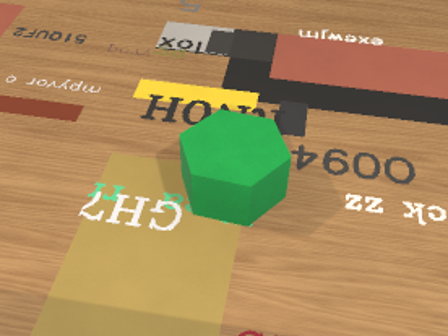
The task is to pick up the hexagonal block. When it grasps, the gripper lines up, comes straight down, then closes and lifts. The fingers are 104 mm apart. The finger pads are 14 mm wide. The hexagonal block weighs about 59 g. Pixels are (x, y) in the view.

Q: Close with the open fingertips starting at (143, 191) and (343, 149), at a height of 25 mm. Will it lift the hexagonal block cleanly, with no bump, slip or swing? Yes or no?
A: Yes
